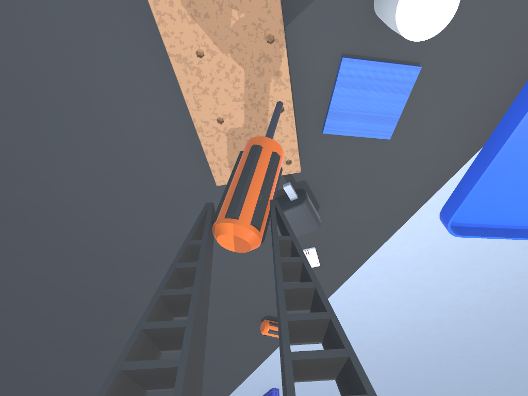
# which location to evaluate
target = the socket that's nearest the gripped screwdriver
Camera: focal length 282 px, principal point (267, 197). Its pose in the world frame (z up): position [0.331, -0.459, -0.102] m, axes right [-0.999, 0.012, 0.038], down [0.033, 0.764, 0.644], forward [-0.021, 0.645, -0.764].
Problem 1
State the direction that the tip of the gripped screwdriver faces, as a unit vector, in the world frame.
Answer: [-0.26, -0.21, -0.94]
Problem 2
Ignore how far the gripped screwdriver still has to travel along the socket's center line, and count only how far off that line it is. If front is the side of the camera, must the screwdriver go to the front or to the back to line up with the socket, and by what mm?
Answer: To the back, 13.1 mm.
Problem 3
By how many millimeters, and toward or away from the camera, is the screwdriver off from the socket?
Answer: 13.1 mm toward the camera.
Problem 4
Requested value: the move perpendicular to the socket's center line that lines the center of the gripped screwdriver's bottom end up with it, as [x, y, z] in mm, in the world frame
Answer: [-2.3, 12.9, 0.0]
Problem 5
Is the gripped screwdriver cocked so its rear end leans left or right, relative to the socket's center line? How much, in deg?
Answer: Left, 17°
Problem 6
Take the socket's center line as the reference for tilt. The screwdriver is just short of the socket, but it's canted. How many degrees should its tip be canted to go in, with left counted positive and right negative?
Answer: +17°
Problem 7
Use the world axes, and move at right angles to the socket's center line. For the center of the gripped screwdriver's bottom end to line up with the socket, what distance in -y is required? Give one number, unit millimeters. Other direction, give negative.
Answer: -12.9
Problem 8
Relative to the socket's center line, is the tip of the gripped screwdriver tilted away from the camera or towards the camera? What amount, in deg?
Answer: Towards, 10°
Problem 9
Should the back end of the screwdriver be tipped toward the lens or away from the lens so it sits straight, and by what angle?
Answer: Toward the lens, 10°
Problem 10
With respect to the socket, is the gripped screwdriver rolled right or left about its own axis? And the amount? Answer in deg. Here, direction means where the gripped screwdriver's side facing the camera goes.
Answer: Hard to tell from this view: somewhere between 13° left and 28° right. A closer look or another angle would help.
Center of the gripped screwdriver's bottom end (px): (280, 103)
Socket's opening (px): (280, 109)
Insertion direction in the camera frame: [-0.04, -0.64, 0.76]
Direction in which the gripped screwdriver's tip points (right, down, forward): [0.22, -0.78, 0.59]
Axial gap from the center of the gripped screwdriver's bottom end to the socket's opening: 21.8 mm
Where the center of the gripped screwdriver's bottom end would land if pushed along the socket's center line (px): (277, 90)
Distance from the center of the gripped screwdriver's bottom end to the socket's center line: 13.1 mm
